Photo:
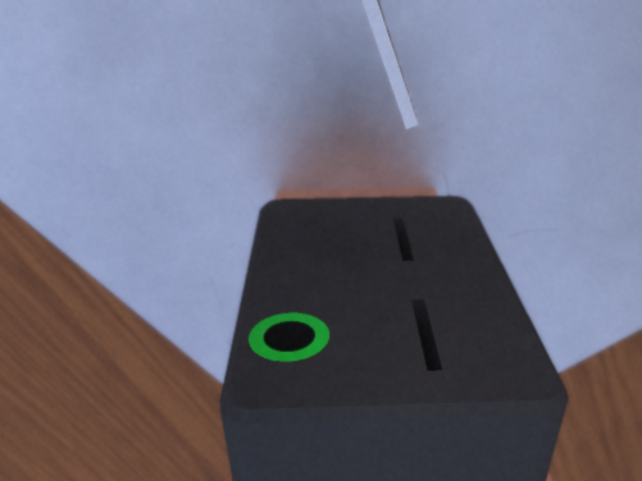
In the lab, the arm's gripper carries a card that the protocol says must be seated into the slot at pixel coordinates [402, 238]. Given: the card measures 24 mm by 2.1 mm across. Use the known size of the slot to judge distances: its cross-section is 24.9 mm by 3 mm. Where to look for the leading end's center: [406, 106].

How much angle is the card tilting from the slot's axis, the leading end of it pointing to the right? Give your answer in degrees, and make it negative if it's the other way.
21.1

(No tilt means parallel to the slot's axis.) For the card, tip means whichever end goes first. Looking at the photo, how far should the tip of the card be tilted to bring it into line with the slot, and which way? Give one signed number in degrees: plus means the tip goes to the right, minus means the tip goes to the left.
-21.1°

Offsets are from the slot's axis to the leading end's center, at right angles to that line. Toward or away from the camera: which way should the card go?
Away from the camera

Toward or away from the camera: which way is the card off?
Toward the camera

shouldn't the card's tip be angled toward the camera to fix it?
yes

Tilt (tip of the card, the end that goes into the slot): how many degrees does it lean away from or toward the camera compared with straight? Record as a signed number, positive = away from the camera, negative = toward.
3.6°

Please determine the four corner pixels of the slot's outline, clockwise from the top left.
[392, 218], [403, 218], [414, 261], [402, 261]

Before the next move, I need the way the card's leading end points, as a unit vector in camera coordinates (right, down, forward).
[0.37, 0.76, 0.54]

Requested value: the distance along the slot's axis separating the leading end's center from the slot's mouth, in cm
4.4

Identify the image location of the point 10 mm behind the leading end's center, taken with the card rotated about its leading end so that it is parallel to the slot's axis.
[409, 48]

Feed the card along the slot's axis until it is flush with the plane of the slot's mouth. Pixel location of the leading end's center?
[397, 302]

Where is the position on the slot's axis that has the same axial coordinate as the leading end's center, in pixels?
[411, 67]
